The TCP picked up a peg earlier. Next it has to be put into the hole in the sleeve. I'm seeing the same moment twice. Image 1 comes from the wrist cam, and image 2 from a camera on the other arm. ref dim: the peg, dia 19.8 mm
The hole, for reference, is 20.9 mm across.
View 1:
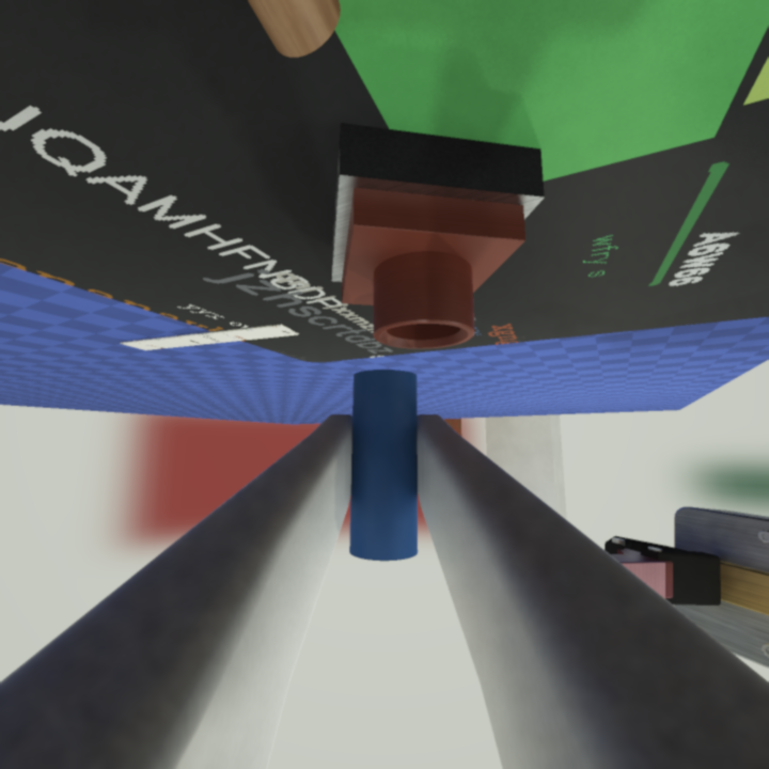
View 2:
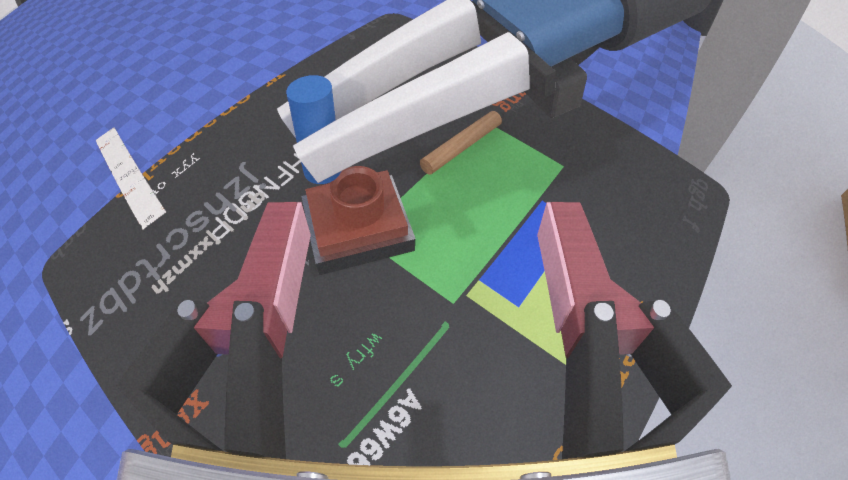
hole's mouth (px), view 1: [423, 337]
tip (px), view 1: [385, 375]
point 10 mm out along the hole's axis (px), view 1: [423, 371]
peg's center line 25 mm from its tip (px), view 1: [384, 457]
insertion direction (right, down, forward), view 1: [0.00, -0.99, 0.16]
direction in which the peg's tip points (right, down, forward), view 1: [0.01, -0.99, 0.17]
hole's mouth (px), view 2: [356, 185]
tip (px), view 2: [322, 169]
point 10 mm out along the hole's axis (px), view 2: [354, 172]
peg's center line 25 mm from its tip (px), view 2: [316, 133]
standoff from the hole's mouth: 9 mm
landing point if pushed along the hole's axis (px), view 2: [324, 180]
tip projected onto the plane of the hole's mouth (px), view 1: [385, 348]
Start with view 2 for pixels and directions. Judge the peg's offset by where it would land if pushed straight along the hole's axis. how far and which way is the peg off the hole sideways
16 mm left
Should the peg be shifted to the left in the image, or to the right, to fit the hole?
It should be shifted to the right.
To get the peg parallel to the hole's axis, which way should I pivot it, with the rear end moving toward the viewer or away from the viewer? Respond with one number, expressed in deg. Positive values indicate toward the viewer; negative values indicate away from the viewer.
1
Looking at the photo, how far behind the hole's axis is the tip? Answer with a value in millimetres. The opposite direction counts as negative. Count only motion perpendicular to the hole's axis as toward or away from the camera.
7
